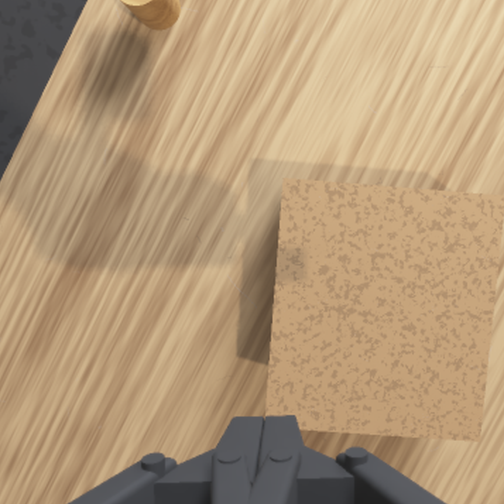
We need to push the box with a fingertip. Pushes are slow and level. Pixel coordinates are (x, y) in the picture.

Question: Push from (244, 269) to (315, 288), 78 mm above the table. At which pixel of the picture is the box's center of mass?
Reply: (371, 294)

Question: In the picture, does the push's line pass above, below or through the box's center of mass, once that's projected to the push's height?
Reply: Through it

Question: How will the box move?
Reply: It slides along with almost no turn.
